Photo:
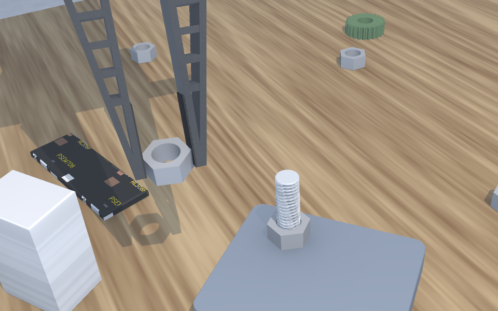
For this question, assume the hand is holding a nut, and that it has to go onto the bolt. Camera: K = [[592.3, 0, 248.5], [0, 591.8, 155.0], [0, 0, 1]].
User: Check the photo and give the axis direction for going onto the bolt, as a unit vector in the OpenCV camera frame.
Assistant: [0.06, 0.81, 0.58]
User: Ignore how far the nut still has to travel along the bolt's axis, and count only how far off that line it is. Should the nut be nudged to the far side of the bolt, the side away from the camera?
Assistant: Yes
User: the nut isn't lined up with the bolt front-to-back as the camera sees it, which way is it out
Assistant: forward, toward the camera
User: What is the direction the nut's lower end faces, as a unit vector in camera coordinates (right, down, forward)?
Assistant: [0.07, 0.74, 0.67]
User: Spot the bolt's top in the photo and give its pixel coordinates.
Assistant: [287, 176]
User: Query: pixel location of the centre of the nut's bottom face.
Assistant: [169, 169]
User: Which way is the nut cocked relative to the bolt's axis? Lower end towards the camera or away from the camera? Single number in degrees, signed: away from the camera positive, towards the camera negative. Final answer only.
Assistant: 6
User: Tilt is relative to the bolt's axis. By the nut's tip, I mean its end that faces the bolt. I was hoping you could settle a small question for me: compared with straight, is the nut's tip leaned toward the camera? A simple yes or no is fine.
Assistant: No
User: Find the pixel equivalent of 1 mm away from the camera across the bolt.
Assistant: 1.6
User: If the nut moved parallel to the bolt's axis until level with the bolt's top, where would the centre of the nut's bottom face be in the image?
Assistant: [174, 199]
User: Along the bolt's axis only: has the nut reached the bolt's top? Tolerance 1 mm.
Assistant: No
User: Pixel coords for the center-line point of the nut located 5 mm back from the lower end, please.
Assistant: [167, 159]
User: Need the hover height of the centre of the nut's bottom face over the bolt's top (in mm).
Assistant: 14.1 mm
